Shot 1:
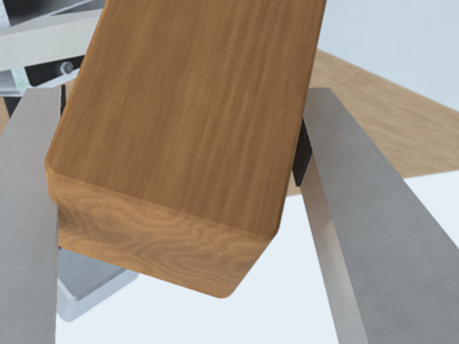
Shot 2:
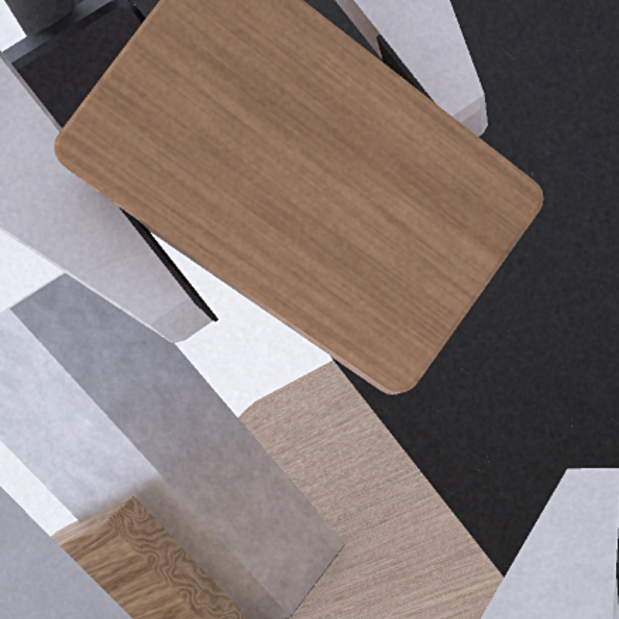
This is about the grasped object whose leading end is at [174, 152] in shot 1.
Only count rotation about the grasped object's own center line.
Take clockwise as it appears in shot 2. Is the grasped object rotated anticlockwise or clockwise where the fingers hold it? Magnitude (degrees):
18.0° anticlockwise
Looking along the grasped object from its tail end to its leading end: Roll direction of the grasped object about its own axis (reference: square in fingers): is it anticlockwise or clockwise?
Clockwise
